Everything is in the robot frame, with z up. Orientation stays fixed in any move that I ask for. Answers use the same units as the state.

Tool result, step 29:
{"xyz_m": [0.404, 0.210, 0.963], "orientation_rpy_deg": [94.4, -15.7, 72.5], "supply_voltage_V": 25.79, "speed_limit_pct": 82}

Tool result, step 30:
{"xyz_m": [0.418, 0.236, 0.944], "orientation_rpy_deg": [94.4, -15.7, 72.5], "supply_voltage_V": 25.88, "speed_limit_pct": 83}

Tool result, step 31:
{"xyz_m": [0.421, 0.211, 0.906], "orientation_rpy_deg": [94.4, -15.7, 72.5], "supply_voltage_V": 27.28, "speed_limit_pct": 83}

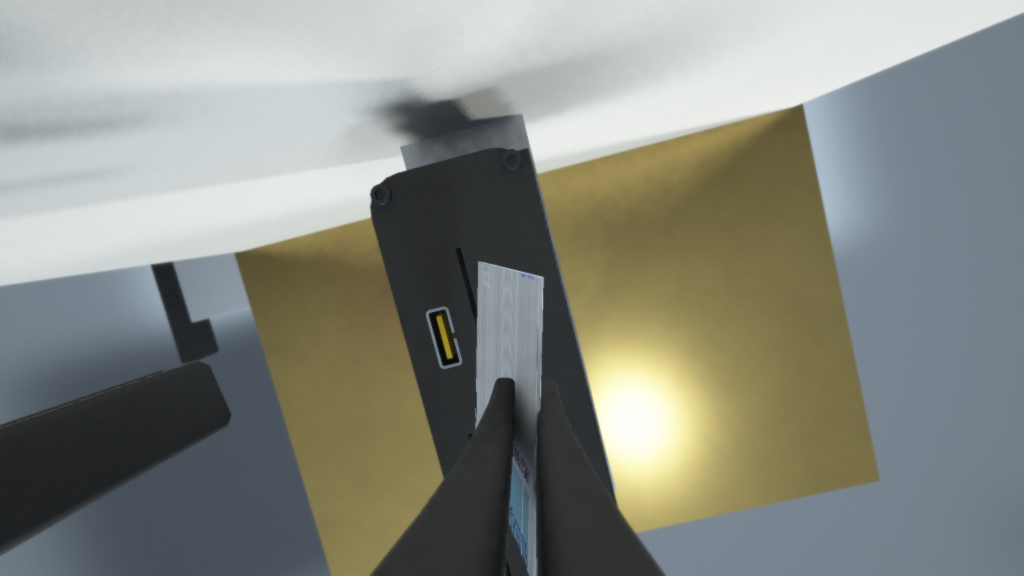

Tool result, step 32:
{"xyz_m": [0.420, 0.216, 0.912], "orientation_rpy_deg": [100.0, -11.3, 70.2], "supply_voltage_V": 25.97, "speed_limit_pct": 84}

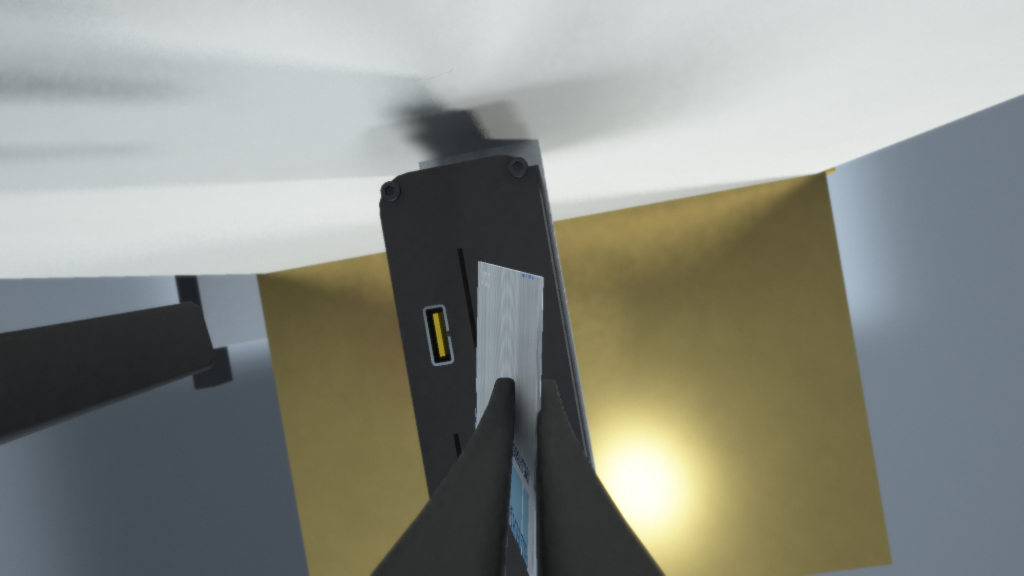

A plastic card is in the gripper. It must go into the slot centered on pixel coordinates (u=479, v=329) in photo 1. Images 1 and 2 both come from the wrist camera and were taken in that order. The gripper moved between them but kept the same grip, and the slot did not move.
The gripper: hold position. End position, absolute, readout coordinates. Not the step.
[0.420, 0.216, 0.912]
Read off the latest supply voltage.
25.97 V
